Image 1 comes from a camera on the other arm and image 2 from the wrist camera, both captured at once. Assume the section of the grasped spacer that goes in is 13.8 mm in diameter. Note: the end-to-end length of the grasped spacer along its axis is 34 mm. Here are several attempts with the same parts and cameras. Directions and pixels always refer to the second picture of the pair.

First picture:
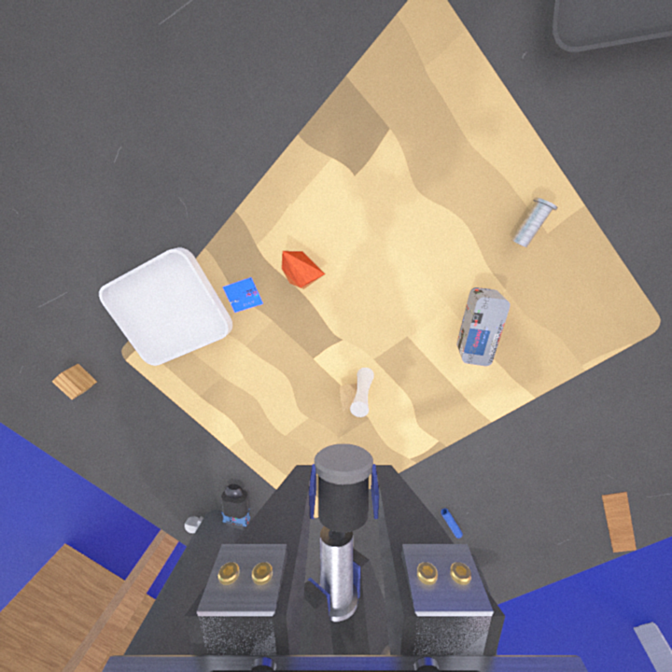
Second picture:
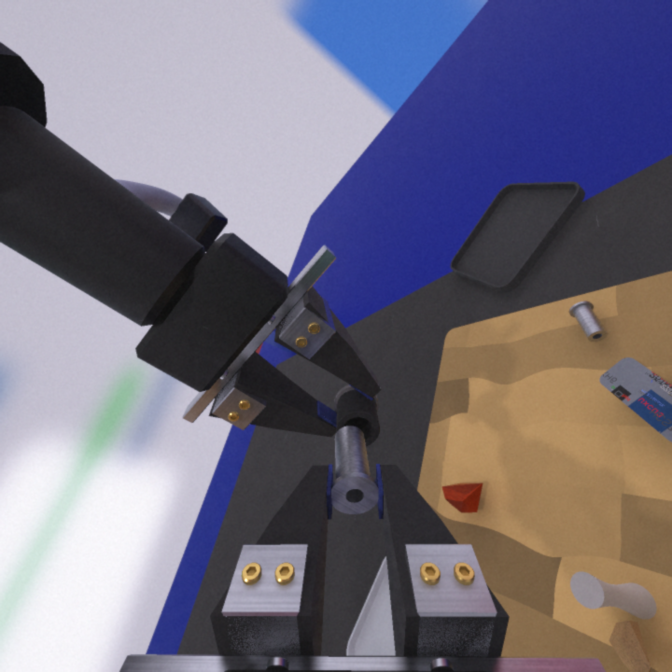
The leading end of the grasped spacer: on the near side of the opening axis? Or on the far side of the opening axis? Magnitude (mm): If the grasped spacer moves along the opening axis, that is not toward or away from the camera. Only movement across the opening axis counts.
1 mm to the near side

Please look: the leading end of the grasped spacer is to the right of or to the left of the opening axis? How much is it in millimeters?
4 mm left

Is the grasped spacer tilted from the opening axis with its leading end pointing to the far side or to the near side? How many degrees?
1° to the near side

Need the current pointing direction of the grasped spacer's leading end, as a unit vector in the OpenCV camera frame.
[-0.04, -0.36, 0.93]

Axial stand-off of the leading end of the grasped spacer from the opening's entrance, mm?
6 mm

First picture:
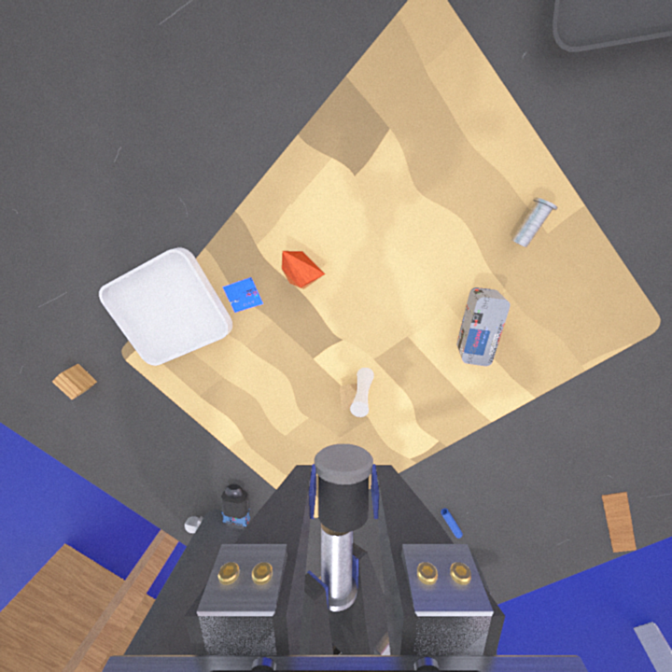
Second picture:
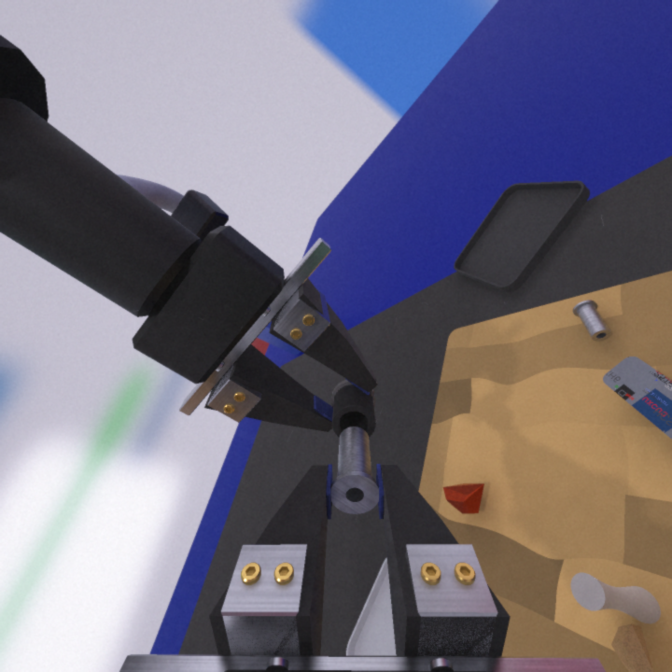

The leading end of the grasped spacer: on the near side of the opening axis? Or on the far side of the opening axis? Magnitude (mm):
3 mm to the far side

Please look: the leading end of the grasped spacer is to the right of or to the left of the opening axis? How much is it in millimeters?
0 mm

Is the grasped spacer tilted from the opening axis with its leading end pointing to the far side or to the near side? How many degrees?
0°

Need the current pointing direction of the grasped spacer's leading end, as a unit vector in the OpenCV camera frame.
[0.02, -0.34, 0.94]

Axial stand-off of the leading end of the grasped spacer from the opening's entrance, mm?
7 mm
